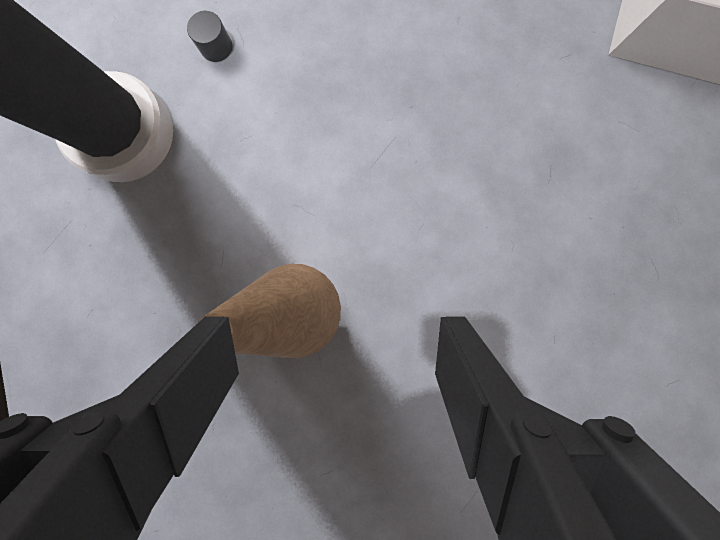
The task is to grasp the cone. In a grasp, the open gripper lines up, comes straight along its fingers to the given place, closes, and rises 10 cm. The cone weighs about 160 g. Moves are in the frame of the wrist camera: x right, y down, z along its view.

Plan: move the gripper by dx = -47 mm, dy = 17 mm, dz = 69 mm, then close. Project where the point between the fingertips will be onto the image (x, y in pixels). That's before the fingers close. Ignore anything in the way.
(264, 344)

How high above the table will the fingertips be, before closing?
79 mm

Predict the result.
It's held firmly, and lifts cleanly.

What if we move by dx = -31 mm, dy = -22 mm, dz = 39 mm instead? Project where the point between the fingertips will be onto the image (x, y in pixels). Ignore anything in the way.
(277, 279)

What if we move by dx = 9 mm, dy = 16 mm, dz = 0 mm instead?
(361, 393)

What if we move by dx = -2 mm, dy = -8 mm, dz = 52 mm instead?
(340, 305)

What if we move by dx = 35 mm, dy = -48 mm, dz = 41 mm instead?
(414, 226)
